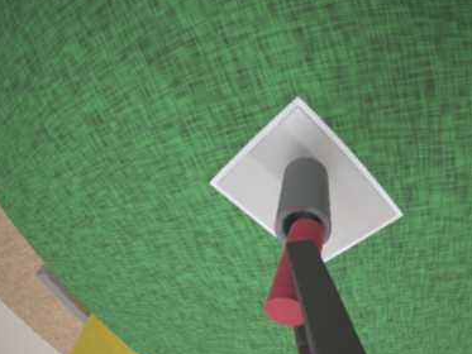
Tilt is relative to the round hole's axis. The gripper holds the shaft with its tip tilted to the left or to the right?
The tip is tilted to the right.
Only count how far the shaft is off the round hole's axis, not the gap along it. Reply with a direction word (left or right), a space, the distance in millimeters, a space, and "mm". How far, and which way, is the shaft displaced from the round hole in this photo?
right 2.5 mm
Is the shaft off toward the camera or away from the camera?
toward the camera
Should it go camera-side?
No.
